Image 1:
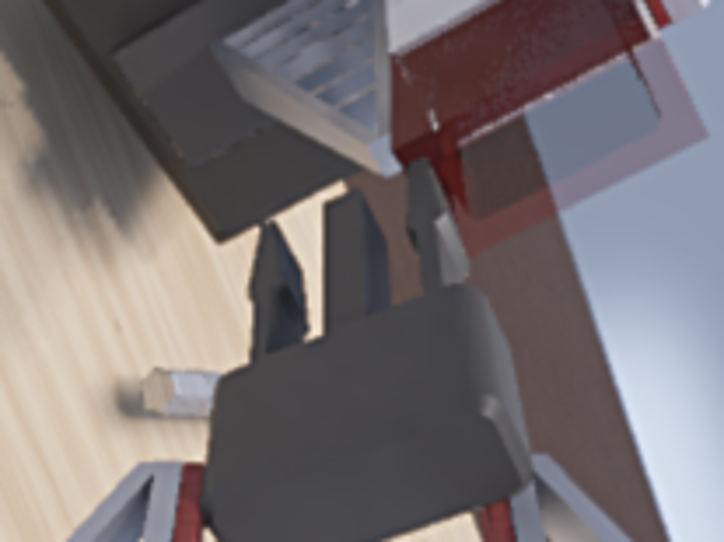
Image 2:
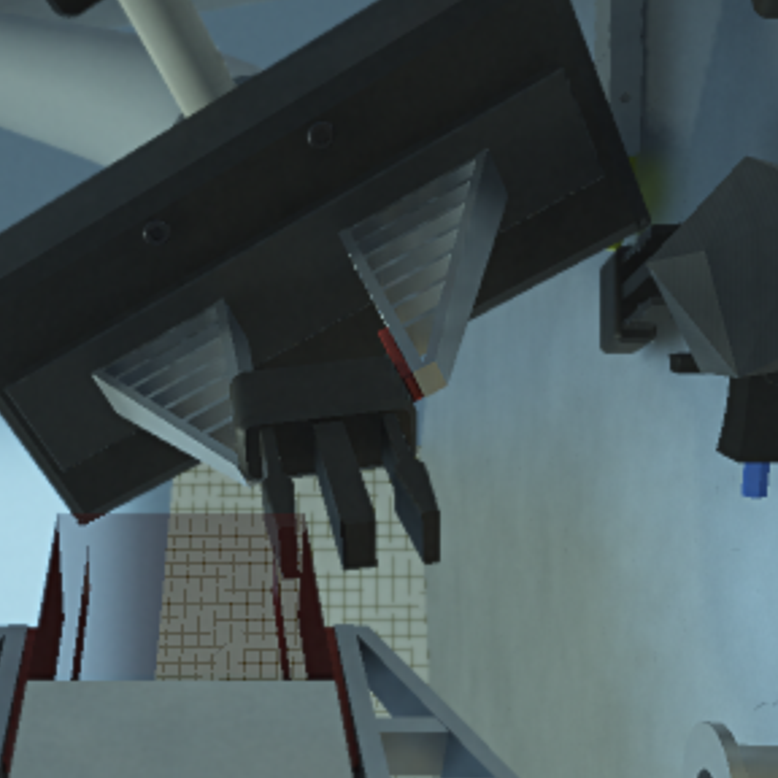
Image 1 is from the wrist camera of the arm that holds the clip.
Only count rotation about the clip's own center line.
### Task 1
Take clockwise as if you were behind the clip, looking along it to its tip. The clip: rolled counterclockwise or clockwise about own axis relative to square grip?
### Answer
Counterclockwise

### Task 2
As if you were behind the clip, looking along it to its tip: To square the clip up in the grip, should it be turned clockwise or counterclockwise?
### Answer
Clockwise

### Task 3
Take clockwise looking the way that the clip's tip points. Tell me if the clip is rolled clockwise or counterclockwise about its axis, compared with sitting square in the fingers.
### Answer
Counterclockwise
